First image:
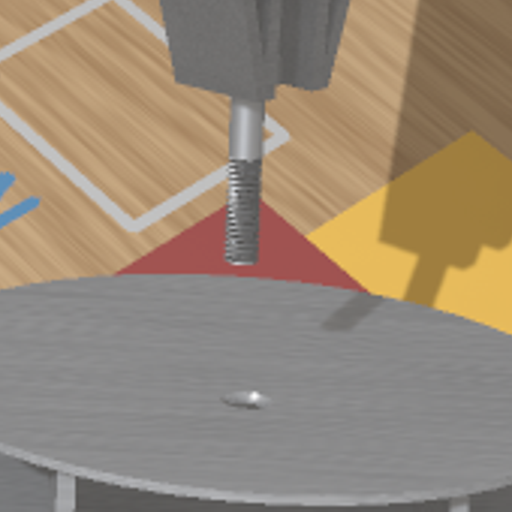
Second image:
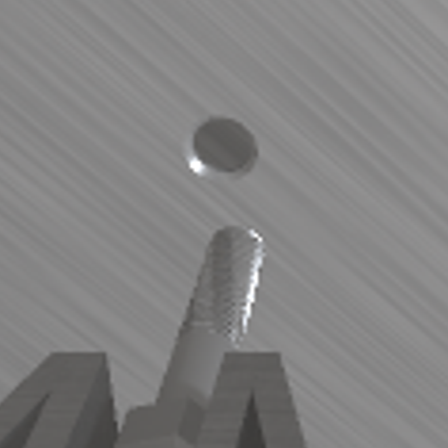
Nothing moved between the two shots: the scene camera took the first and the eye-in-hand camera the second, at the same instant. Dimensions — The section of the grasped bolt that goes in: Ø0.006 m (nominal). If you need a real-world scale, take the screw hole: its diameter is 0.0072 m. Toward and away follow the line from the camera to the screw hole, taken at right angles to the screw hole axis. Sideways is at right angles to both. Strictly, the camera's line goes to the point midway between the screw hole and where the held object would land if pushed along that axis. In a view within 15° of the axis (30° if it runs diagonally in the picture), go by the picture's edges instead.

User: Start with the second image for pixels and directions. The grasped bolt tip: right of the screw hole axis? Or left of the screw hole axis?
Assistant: Right
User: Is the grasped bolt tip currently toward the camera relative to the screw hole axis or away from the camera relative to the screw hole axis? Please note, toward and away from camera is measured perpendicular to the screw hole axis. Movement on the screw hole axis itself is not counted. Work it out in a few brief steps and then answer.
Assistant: The second image: tip at (237, 248), screw hole at (220, 149)
The first image: tip at (241, 261), screw hole at (246, 400)
Let g be the gap along the axis, d the offset away from the second image's camera, and s the offset to the right in the second image
s ≈ 5.3 mm
In the second image it looks 9.0 mm out along the axis: 0.52 g + 0.85 d - 0.02 s = 9.0
In the first image it looks 22.5 mm out along the axis: 0.95 g + 0.26 d - 0.16 s = 22.5
Solving: g = 26.0 mm, d = -5.2 mm
=> Toward
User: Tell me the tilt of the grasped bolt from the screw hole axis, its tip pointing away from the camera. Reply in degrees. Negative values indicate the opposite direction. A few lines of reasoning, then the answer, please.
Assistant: If it were straight, the grasped bolt would be seen about 35° from end-on
It's seen about 35° from end-on
Its rear end leans 35 - 35 = 0°
=> 0
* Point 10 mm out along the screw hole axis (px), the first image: (248, 342)
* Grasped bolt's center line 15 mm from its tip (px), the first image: (244, 172)
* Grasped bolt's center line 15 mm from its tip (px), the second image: (210, 336)
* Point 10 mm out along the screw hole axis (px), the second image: (204, 192)
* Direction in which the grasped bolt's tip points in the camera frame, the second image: [0.00, -0.44, 0.90]
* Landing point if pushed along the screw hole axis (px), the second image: (275, 127)
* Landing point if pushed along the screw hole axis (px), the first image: (234, 413)
